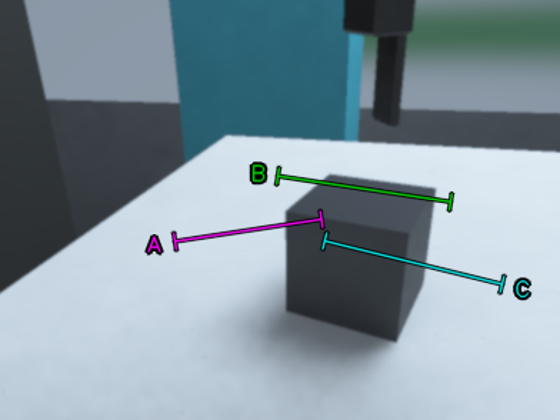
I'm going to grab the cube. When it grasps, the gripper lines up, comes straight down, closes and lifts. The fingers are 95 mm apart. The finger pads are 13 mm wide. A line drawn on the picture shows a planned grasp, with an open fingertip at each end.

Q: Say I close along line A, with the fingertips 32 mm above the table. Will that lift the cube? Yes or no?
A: No
